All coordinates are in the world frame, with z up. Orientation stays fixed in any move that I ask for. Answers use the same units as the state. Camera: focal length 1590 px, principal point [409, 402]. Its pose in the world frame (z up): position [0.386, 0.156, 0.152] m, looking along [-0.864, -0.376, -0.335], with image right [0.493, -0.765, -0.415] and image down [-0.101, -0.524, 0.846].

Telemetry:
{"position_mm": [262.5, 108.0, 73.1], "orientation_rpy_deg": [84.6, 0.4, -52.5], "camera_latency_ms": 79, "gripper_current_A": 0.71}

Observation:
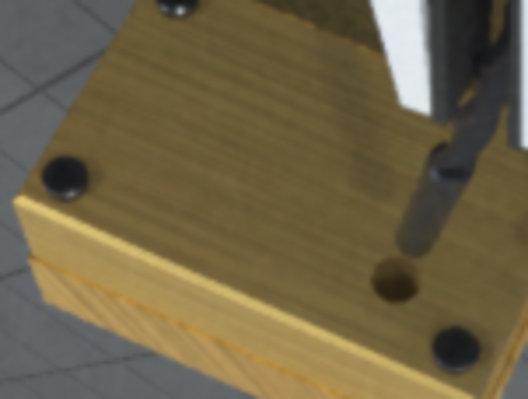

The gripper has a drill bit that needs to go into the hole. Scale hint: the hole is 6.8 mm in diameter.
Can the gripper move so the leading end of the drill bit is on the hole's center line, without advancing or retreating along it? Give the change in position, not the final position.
[-0.9, 1.6, 0.0]

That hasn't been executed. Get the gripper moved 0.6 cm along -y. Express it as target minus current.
[0.0, -6.0, 0.0]
